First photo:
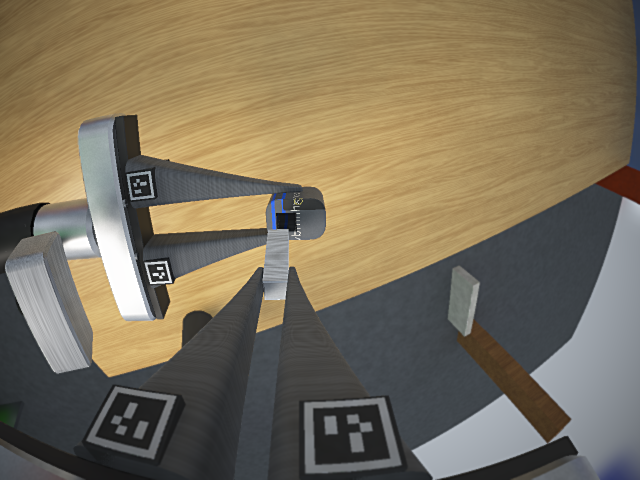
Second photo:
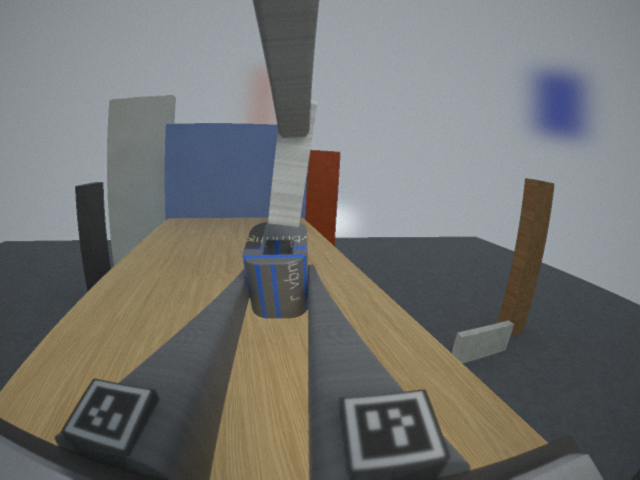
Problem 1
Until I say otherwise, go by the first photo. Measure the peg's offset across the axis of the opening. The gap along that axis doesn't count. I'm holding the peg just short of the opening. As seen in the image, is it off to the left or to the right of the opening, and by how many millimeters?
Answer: To the left, 2.7 mm
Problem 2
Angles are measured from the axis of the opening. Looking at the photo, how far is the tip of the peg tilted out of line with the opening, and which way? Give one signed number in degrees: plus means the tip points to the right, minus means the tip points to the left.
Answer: -4°
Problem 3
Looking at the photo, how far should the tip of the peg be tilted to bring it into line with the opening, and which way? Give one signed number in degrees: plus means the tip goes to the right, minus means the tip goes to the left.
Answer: 4°
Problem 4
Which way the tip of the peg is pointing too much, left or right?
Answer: It points too much to the left.
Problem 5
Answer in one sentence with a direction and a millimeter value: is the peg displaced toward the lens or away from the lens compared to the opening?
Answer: It is displaced 4.1 mm away from the lens.
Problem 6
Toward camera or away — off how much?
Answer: 4.1 mm away from the camera.
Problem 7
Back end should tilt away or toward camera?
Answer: toward
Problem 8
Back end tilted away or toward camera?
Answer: away
